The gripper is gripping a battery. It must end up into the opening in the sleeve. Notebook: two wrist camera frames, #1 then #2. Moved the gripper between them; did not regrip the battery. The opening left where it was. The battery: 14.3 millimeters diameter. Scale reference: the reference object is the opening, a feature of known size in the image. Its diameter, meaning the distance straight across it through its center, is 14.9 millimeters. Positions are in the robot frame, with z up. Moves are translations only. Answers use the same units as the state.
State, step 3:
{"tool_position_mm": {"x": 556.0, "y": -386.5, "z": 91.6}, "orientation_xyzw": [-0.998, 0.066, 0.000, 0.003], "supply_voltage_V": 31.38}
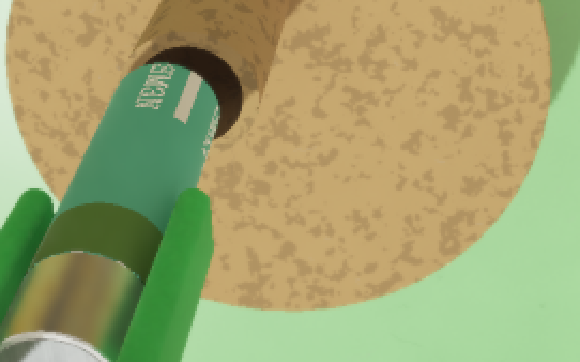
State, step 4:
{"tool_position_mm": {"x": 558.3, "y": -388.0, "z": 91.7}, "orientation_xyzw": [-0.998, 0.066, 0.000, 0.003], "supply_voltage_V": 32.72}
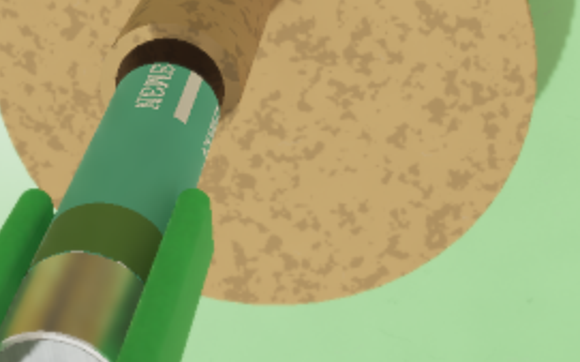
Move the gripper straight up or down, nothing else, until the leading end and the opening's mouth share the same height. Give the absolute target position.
{"x": 558.3, "y": -388.0, "z": 89.3}
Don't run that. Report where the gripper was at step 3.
{"x": 556.0, "y": -386.5, "z": 91.6}
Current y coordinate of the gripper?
-388.0 mm
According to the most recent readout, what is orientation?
[-0.998, 0.066, 0.000, 0.003]
